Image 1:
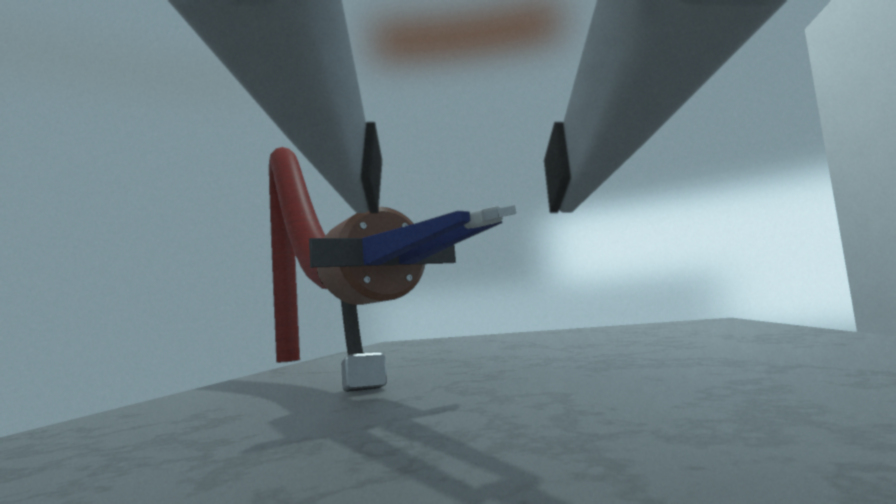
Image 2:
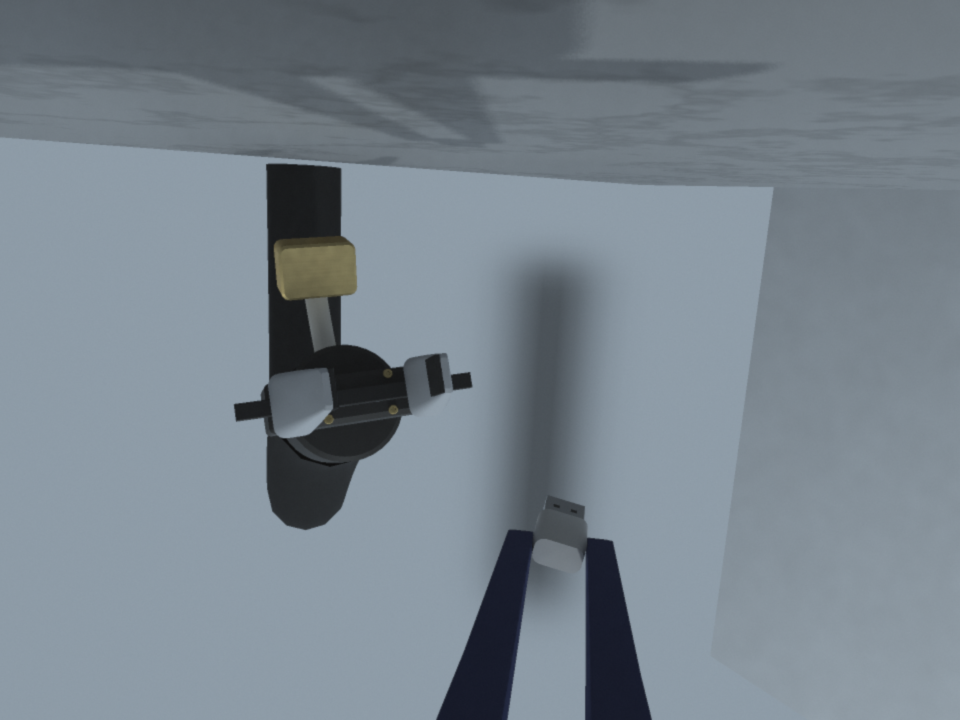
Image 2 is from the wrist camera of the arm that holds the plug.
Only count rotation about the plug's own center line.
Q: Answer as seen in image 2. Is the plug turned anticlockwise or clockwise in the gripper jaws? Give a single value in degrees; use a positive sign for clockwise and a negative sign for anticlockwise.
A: 11

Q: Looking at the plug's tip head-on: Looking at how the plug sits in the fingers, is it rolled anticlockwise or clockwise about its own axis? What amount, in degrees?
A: 11 deg anticlockwise
